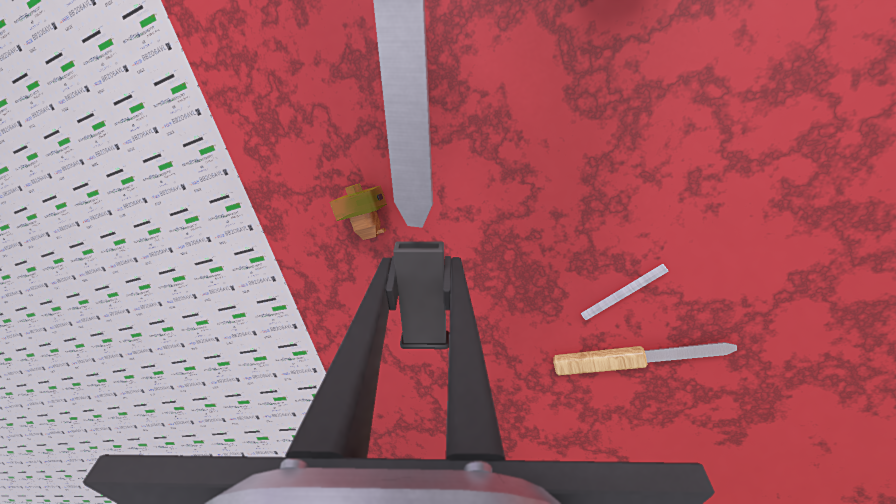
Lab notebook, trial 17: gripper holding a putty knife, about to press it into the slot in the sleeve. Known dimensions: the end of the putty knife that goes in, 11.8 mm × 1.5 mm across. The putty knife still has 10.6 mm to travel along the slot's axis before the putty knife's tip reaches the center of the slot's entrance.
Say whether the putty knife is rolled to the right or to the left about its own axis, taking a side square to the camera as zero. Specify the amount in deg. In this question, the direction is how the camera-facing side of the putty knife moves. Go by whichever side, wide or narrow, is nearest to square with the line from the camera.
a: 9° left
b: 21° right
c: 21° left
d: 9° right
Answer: c

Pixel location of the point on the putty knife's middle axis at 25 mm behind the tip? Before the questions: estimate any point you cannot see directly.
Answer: (409, 146)

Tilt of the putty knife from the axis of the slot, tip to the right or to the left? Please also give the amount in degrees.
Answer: 0°

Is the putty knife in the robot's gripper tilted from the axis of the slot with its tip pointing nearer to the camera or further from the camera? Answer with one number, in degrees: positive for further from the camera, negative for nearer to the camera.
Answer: 0

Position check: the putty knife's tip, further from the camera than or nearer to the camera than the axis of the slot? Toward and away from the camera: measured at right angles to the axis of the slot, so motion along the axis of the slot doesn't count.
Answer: Nearer

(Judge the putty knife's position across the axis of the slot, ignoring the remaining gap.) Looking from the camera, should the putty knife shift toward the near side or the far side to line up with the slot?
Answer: Far side

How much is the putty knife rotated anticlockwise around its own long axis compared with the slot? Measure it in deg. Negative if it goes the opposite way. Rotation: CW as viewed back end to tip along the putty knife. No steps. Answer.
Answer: -13

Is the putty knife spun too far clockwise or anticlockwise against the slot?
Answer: clockwise

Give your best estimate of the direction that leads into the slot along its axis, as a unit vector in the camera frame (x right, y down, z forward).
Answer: [0.02, 0.84, 0.54]

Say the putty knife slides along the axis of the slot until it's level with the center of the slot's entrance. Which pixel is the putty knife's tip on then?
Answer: (417, 254)

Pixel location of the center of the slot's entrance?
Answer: (418, 245)

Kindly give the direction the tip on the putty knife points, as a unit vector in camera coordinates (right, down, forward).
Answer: [0.02, 0.84, 0.54]

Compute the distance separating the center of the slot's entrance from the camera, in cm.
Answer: 12.9 cm
